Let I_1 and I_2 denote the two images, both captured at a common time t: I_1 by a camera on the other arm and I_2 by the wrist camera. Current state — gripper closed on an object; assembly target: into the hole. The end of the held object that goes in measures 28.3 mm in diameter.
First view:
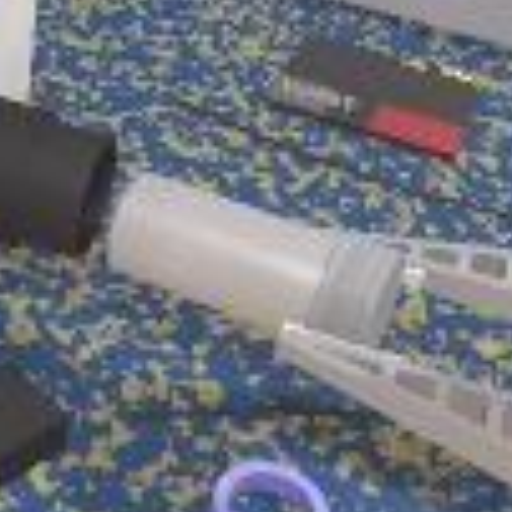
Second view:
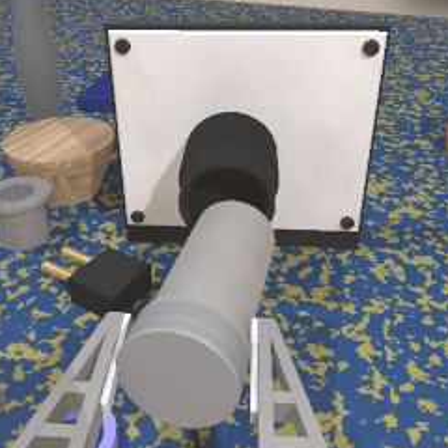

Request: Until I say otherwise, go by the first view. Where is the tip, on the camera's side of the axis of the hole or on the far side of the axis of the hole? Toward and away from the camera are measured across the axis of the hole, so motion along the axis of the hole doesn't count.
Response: far side

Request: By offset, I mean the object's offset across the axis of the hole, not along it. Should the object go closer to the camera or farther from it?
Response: Closer

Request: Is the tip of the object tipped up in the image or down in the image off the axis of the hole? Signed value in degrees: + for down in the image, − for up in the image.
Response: -4

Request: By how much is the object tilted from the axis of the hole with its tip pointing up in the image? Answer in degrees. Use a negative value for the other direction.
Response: 4

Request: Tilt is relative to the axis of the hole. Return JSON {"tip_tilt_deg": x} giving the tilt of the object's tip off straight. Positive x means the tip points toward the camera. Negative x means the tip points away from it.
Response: {"tip_tilt_deg": -10}

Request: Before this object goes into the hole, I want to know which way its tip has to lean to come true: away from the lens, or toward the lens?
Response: Toward the lens
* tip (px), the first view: (126, 218)
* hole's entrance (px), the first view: (96, 198)
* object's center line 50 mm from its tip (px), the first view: (300, 282)
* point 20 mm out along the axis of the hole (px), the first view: (168, 219)
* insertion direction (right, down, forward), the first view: [-0.92, -0.26, 0.28]
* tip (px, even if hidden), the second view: (235, 233)
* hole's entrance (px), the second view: (226, 205)
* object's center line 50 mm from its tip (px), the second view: (199, 324)
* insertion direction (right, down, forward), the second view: [0.08, -0.49, 0.87]
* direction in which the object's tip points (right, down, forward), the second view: [0.25, -0.43, 0.87]
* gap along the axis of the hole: 8 mm
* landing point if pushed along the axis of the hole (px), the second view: (236, 221)
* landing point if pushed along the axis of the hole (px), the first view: (98, 210)

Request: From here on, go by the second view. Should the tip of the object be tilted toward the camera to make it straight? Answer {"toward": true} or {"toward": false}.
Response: {"toward": true}

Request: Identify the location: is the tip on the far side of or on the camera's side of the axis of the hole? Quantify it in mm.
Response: far side, 7 mm

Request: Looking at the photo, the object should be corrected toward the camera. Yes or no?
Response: Yes
